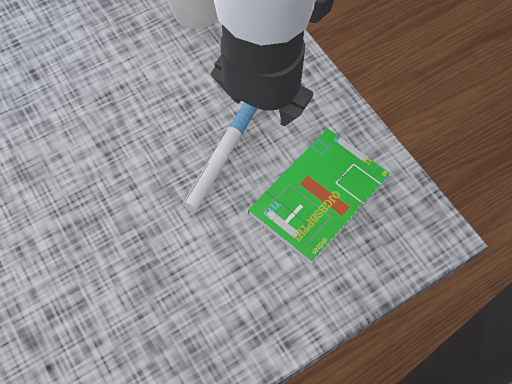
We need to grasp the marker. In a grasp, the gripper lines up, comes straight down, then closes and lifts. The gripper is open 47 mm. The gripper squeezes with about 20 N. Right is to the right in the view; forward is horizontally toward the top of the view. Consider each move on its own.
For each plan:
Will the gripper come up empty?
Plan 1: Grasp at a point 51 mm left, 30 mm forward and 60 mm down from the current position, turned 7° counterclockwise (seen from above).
Yes.
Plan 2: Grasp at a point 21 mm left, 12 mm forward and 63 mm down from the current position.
No.
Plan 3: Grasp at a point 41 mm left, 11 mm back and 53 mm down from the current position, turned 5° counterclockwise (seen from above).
Yes.
